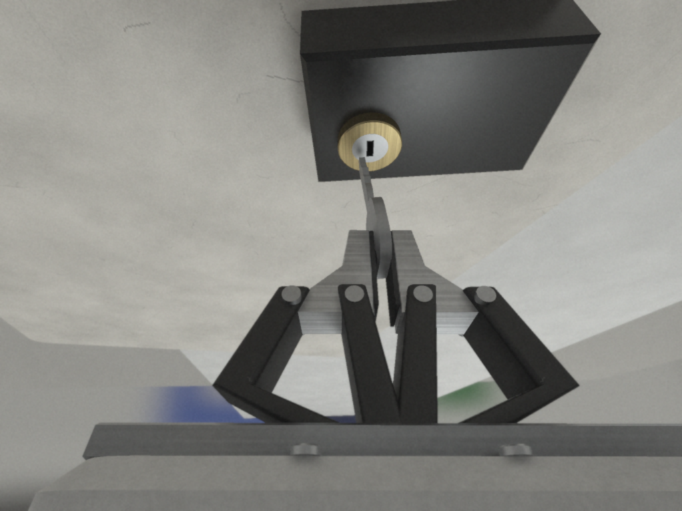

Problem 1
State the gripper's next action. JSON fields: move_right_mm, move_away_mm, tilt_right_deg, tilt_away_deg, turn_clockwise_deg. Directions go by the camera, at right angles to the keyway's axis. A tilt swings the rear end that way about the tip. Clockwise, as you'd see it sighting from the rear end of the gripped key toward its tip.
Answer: {"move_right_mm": 3.3, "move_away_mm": -2.3, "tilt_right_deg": -4, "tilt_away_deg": 2, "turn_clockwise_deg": -3}
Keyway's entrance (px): x=370, y=148
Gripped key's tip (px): x=361, y=159
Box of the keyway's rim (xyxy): [366, 140, 374, 156]
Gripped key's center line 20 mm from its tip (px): x=370, y=201
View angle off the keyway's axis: 42°
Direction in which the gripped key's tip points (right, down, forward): [-0.10, -0.84, 0.54]
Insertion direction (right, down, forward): [-0.04, -0.86, 0.51]
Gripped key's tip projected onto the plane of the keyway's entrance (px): x=361, y=154
